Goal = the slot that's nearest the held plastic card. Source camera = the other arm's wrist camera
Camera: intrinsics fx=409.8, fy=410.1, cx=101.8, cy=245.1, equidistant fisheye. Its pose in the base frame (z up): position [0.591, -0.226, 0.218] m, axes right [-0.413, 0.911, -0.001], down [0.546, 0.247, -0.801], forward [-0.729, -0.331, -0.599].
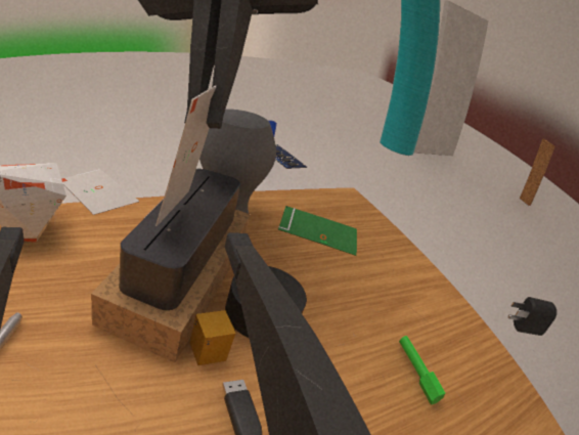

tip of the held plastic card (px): (173, 207)
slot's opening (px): (163, 228)
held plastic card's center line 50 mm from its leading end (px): (193, 143)
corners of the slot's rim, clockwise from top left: (178, 210), (180, 210), (146, 250), (143, 249)
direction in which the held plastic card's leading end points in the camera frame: [-0.15, 0.73, 0.66]
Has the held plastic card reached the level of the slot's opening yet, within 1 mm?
no
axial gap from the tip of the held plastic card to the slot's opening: 7.8 mm
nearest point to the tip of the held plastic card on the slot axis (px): (164, 218)
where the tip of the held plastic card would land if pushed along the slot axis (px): (172, 217)
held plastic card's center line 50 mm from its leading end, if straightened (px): (180, 138)
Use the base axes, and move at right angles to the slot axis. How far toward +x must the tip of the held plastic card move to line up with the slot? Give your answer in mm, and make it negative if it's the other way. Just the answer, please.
15.7
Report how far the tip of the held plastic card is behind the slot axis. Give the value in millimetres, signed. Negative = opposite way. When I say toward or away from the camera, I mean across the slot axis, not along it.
14.9
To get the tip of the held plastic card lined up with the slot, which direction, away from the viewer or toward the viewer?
toward
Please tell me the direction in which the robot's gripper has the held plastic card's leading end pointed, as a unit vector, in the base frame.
[-0.02, -0.17, -0.98]
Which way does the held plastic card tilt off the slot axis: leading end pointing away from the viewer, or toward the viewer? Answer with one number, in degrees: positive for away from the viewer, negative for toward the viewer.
3
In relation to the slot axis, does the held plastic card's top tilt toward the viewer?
yes
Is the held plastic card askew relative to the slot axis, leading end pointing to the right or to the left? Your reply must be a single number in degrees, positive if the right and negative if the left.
-10
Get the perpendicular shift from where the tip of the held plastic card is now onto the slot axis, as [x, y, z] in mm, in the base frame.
[15.7, -1.4, 0.0]
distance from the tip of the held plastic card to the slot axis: 15.7 mm
